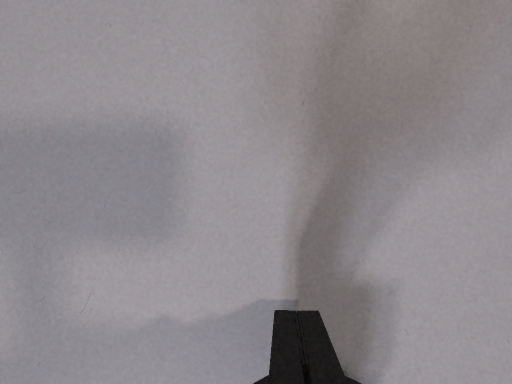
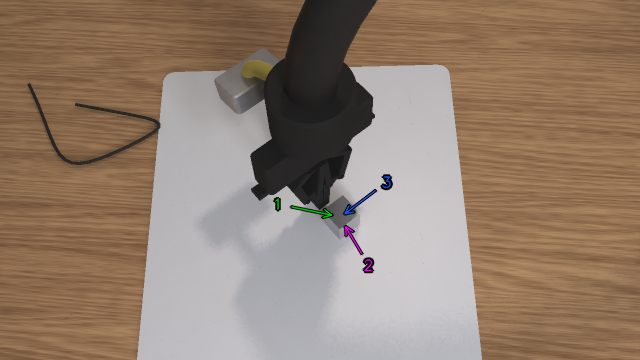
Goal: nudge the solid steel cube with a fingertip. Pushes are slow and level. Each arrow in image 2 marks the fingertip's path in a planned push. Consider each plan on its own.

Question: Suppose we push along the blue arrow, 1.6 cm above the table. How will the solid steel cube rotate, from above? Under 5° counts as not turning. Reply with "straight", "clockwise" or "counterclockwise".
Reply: straight

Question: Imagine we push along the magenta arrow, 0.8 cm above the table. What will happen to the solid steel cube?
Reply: It slides along with almost no turn.

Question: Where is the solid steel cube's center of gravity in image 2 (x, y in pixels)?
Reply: [341, 217]
